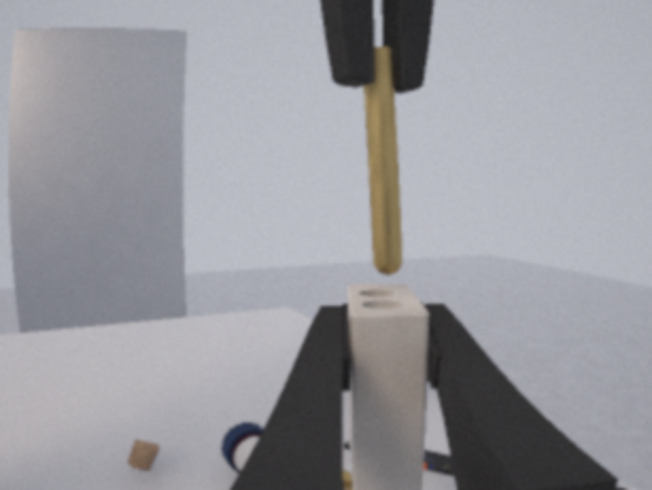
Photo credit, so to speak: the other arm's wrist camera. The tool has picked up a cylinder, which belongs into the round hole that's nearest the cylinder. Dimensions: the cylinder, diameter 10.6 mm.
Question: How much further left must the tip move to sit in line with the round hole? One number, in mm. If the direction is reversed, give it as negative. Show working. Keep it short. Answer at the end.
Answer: Tip at [388, 274], round hole at [377, 293]
Gap along the axis ≈ 5.9 mm
Pushed straight in, it lands at [388, 291]
Its miss has a component of 11.4 px right
Scale that way ≈ 2.86 px/mm
Offset = 11.4 / 2.86 = 4.0 mm
=> 4.0
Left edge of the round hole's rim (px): [358, 293]
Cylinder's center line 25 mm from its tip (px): [385, 203]
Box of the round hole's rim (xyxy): [358, 289, 395, 296]
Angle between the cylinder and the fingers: 4°
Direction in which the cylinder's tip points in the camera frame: [0.06, 0.98, 0.21]
